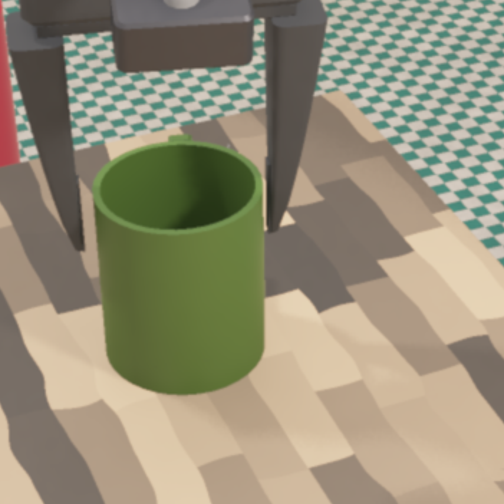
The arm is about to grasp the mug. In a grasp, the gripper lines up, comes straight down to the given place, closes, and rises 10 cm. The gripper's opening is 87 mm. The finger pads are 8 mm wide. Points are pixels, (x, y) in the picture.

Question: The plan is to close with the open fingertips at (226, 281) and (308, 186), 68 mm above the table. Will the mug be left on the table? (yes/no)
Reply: yes
